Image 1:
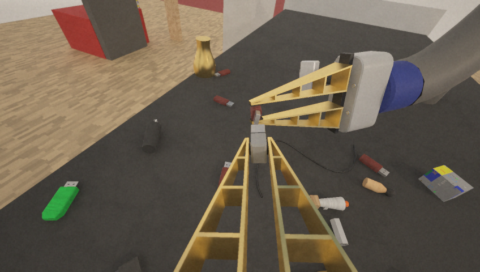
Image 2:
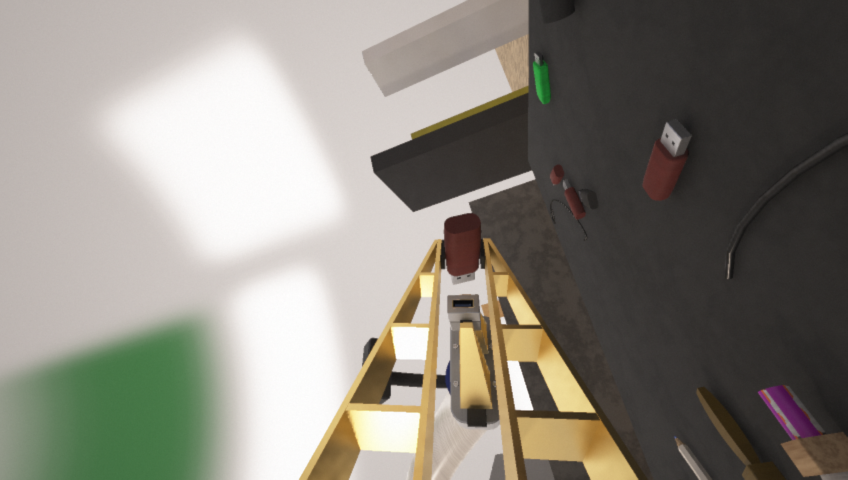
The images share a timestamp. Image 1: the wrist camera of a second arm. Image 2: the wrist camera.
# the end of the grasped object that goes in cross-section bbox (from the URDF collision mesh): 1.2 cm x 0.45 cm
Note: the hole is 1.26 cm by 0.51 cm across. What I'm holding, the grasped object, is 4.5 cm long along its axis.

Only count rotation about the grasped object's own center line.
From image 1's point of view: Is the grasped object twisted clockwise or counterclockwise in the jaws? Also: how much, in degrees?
Clockwise, 15°

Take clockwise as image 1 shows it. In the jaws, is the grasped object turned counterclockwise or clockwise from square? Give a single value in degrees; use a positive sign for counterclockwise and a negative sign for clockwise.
-15

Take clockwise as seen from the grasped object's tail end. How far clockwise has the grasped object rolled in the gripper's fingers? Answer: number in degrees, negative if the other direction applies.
-15
